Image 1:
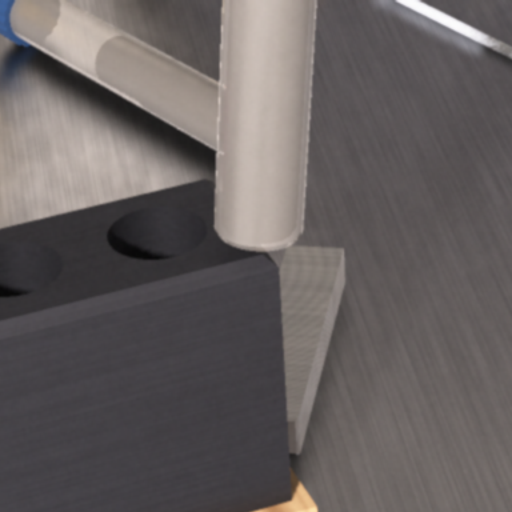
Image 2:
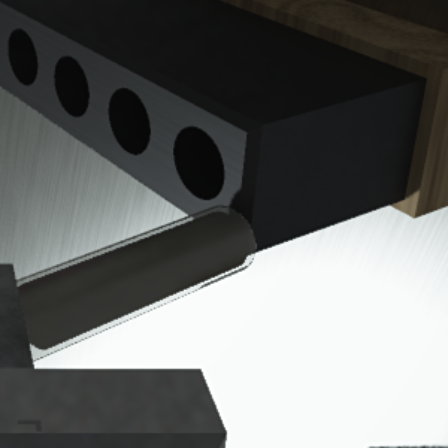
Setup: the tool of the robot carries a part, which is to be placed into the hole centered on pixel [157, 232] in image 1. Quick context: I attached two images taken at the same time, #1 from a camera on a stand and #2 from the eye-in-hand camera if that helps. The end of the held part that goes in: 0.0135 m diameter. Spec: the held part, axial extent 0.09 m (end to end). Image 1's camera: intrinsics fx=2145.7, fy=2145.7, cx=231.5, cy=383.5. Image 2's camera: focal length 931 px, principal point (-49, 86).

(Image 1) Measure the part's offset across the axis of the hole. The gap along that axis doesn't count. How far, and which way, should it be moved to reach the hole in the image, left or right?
15.5 mm left
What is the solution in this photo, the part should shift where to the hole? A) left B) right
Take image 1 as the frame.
A
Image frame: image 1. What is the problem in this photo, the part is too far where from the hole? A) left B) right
B
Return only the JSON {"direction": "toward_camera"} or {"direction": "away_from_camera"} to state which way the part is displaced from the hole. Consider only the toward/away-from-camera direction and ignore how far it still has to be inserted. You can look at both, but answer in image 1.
{"direction": "toward_camera"}
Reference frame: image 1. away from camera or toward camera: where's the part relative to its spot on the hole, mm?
toward camera, 5.6 mm
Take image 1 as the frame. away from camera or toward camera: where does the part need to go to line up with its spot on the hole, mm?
away from camera, 5.6 mm
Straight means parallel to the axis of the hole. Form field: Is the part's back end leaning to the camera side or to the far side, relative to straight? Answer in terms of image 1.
The back end leans 5.4° to the far side.
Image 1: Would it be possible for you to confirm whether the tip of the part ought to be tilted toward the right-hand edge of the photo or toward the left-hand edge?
It ought to be tilted toward the right-hand edge.
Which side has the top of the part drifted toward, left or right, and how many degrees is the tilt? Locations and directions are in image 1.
Right, 5.8°
